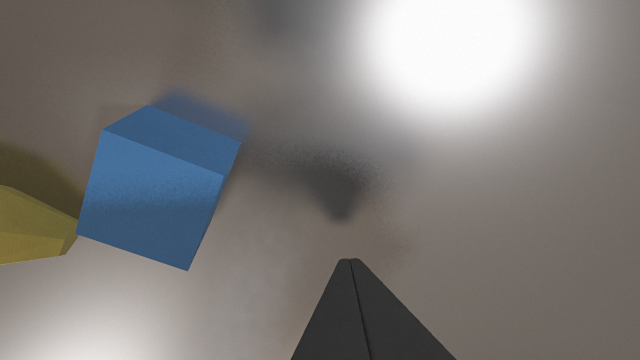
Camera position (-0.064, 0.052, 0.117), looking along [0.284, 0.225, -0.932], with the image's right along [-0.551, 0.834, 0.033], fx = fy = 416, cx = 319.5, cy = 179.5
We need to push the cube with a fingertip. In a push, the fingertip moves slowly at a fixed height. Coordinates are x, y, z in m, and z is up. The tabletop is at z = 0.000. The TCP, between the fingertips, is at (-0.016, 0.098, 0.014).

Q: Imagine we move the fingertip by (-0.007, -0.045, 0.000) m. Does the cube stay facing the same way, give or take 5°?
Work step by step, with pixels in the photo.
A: The push goes from (349, 263) to (219, 164).
In the photo, it goes mostly left.
The center of mass is at (166, 183).
The push's line passes above the center of mass.
Pushing left, above the center of mass, turns it counterclockwise.
Answer: No

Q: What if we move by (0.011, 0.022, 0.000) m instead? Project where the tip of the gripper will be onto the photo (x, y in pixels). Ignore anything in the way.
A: (387, 321)

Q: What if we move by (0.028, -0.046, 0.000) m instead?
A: (157, 259)

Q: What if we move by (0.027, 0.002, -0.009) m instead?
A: (305, 310)
